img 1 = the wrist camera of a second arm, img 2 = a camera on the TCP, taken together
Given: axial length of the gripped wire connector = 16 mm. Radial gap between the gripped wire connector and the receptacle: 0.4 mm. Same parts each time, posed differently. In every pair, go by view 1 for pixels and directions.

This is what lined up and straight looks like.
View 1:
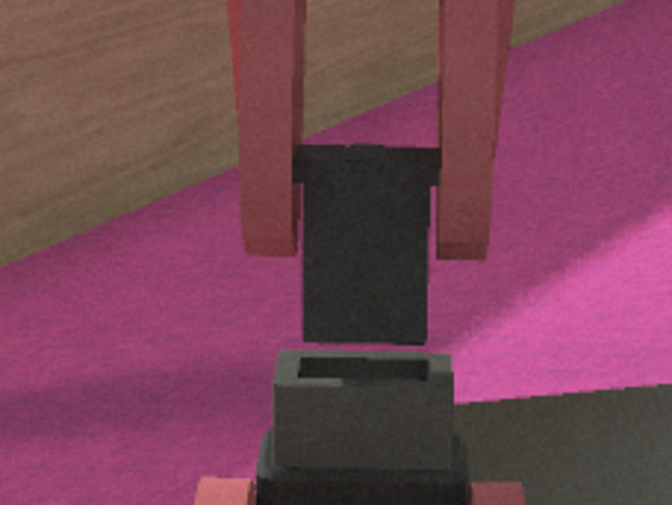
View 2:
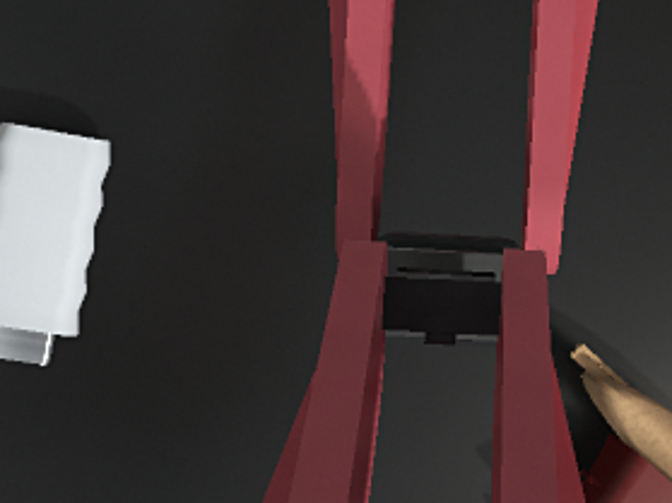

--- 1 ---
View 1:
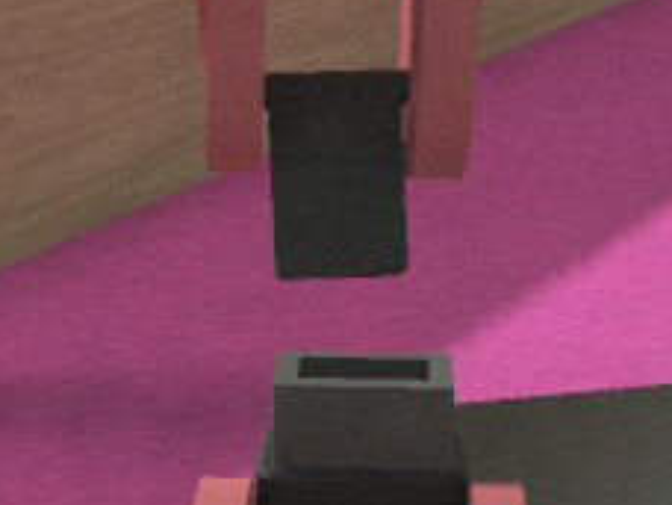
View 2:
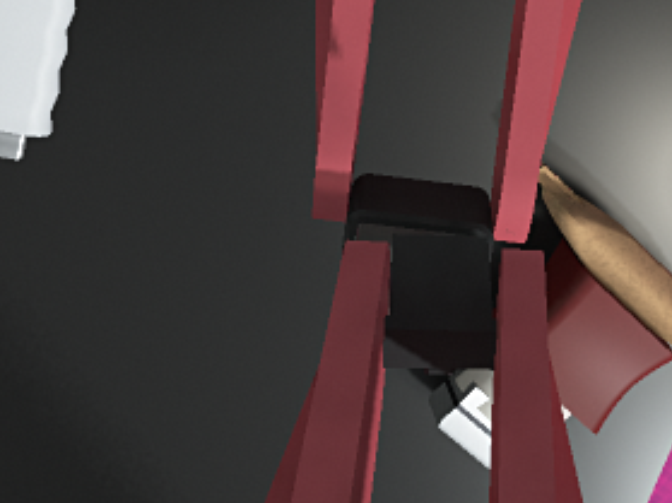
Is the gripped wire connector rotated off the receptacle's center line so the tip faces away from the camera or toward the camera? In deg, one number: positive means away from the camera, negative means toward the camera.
-20
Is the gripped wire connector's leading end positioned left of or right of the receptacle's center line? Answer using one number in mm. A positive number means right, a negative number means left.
-2

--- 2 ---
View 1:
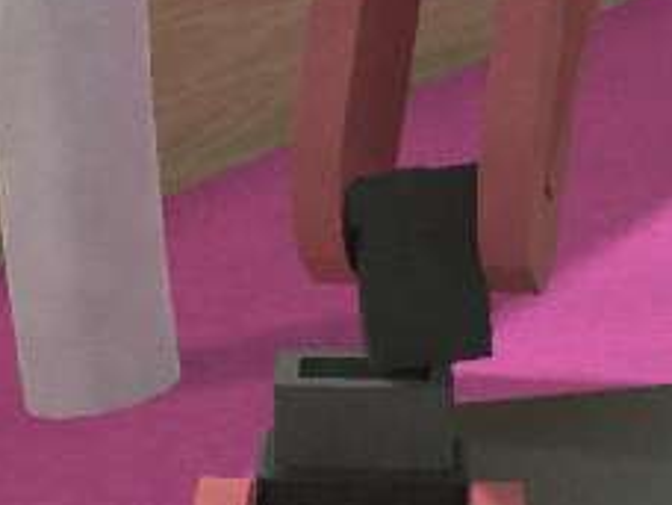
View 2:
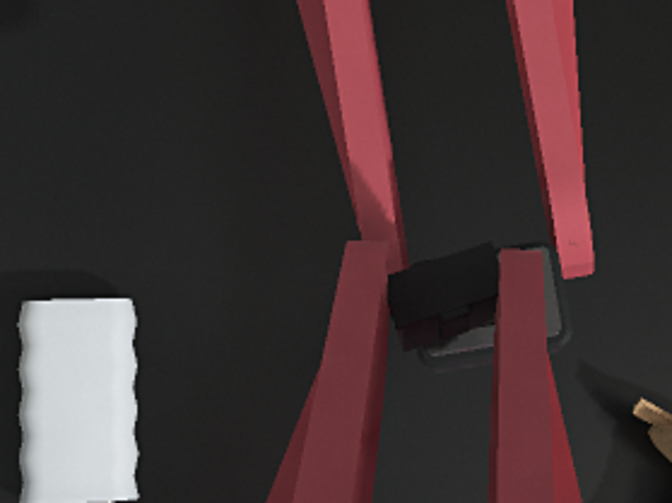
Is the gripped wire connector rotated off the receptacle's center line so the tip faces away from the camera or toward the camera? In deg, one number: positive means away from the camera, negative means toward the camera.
8
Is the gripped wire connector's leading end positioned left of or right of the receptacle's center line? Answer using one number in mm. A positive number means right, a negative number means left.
5
